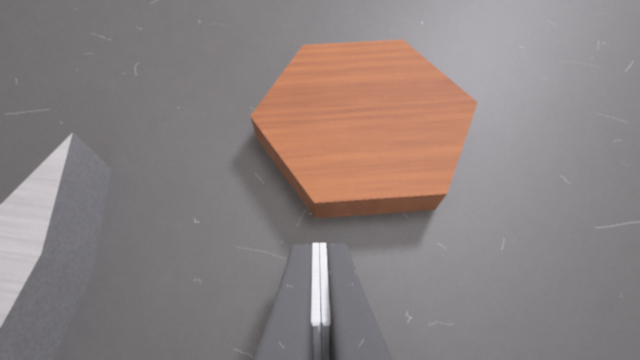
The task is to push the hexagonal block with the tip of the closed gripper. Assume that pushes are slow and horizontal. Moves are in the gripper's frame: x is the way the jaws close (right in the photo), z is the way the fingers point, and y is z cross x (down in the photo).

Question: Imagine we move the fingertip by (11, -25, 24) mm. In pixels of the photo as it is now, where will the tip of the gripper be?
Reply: (348, 165)

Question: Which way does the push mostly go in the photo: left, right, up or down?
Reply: up

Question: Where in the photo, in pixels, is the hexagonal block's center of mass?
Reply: (363, 120)

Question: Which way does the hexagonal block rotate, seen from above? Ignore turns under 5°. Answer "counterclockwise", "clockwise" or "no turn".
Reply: no turn

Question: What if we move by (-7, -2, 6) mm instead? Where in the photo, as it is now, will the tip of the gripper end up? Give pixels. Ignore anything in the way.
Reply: (296, 247)

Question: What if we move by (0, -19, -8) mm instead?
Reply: (318, 215)
